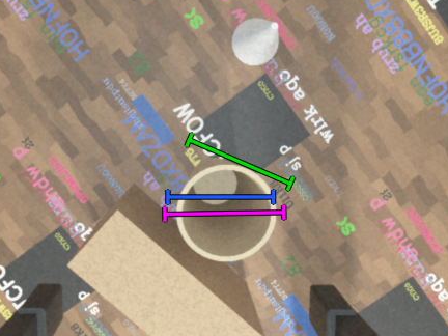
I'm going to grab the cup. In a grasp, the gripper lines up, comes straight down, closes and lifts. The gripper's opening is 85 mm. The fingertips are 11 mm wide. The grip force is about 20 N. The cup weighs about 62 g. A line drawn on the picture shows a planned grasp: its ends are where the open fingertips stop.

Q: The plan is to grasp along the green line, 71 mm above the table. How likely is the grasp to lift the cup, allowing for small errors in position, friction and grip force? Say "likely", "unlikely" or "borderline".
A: unlikely
